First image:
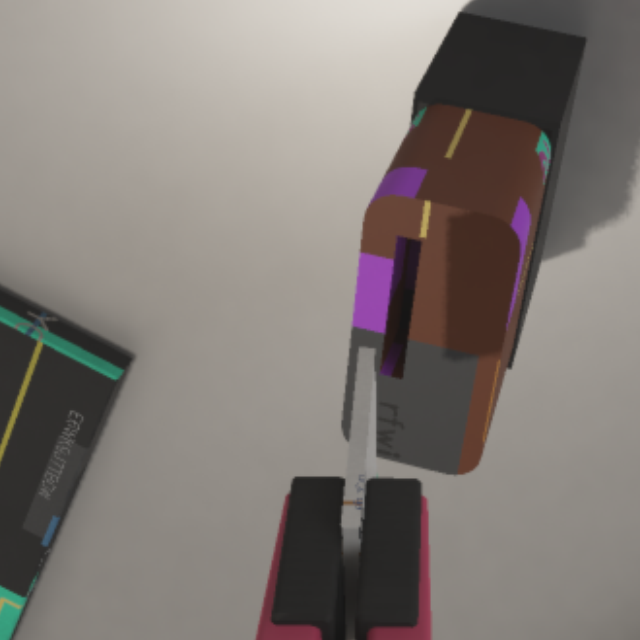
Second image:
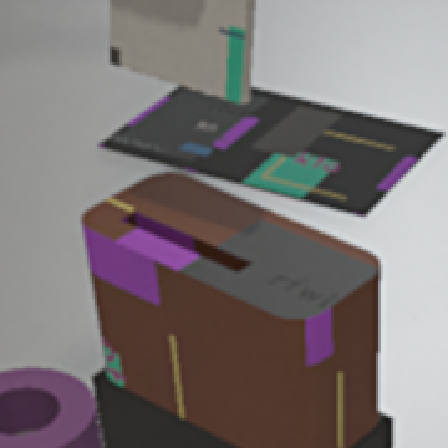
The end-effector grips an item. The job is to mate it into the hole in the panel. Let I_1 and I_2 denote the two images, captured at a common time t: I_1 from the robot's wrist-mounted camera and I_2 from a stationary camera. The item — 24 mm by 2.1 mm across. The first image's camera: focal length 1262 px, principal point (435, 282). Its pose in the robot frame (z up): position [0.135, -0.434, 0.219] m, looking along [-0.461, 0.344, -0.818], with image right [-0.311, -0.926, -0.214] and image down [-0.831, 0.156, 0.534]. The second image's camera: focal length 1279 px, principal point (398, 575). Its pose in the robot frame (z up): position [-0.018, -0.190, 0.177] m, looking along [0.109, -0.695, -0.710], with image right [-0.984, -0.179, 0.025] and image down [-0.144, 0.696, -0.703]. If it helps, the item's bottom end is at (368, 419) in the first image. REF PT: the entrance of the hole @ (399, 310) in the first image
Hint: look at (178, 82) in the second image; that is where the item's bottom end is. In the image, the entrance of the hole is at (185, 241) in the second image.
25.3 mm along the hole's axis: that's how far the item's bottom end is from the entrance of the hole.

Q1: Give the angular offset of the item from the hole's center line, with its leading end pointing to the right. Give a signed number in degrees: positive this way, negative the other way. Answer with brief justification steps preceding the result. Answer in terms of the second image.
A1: Leading end at (178, 82)
10 mm back along its center line: (180, 10)
If it were straight, that would be at (171, 13)
The difference has a component of 9.6 px to the right
At about 7.12 px/mm, that's 9.6 / 7.12 = 1.3 mm
Its back end leans asin(1.3 / 10) = 7° that way, so its leading end points to the left
Final answer: -7

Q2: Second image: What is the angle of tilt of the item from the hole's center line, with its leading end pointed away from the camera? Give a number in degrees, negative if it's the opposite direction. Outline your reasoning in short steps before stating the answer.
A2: If it were straight, the item would be seen about 66° from end-on
It's seen about 75° from end-on
Its back end leans 75 - 66 = 9° further from the camera, so its leading end points nearer to the camera
Final answer: -9

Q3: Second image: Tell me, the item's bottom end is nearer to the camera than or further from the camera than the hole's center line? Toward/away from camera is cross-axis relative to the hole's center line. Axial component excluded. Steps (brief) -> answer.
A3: The second image: leading end at (178, 82), hole at (185, 241)
The first image: leading end at (368, 419), hole at (399, 310)
Let g be the gap along the axis, d the offset away from the second image's camera, and s the offset to the right in the second image
s ≈ 1.4 mm
In the second image it looks 22.5 mm out along the axis: 0.86 g + 0.51 d = 22.5
In the first image it looks 15.0 mm out along the axis: 0.6 g - 0.68 d + 0.42 s = 15.0
Solving: g = 25.4 mm, d = 1.2 mm
Final answer: Further
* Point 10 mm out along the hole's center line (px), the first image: (383, 348)
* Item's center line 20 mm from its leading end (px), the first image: (359, 527)
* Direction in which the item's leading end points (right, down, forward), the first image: [0.01, -0.56, 0.83]
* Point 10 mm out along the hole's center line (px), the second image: (179, 183)
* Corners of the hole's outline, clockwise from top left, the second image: (119, 220), (135, 211), (253, 263), (237, 273)
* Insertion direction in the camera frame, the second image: [-0.02, 0.70, 0.71]
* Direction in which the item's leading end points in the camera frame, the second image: [-0.13, 0.81, 0.57]
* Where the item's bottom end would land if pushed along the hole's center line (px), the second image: (193, 236)
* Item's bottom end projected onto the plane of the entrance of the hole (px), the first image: (412, 313)
